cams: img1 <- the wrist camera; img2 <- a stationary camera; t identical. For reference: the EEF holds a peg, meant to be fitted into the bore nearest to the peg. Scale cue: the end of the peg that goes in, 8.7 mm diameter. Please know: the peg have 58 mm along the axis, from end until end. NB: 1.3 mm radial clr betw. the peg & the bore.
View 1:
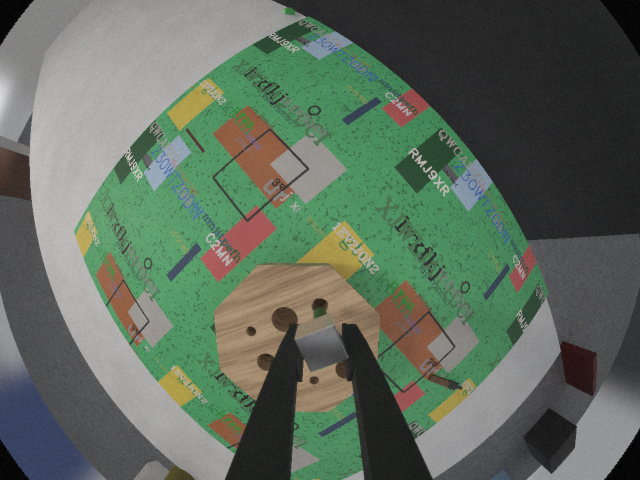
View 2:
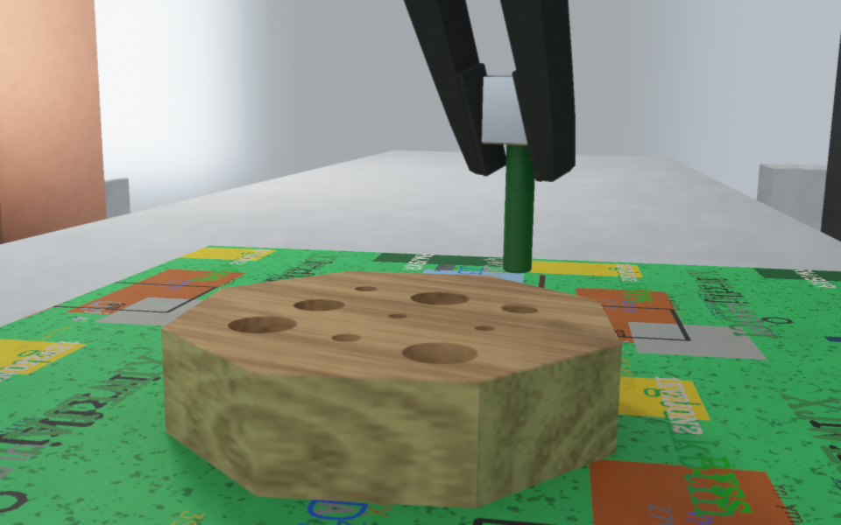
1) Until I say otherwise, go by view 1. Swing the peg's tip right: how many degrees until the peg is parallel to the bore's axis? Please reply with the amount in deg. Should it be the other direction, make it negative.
0

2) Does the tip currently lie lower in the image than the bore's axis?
yes

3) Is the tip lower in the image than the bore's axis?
yes

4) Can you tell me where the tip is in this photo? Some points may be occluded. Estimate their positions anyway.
[320, 313]

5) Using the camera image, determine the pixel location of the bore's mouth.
[320, 306]

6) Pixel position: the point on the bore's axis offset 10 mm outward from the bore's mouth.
[320, 309]

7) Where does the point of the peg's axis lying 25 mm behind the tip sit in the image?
[320, 325]

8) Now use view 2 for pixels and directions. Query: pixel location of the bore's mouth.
[520, 308]

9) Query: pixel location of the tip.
[517, 270]

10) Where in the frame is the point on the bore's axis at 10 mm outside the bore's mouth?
[522, 276]

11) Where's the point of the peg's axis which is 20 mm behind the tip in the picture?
[519, 205]

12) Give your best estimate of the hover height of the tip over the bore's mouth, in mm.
12.0

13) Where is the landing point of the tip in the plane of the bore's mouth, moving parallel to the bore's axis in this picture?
[515, 309]

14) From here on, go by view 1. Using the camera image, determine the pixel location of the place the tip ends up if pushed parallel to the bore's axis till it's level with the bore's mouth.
[319, 308]

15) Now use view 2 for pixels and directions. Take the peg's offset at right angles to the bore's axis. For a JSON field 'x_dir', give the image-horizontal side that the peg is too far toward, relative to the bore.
left

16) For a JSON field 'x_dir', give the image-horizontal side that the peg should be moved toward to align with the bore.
right
